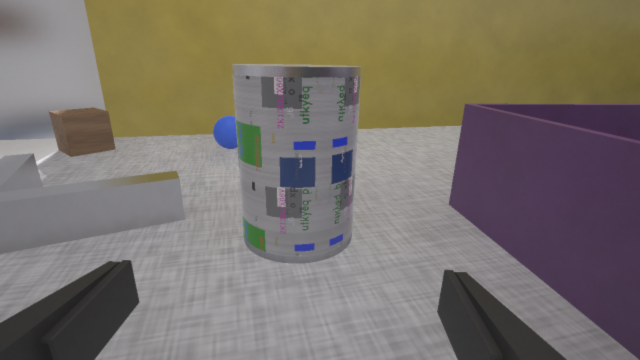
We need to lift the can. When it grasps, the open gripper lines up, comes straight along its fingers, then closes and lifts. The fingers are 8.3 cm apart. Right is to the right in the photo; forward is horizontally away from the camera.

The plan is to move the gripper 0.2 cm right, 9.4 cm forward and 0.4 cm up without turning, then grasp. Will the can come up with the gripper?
No
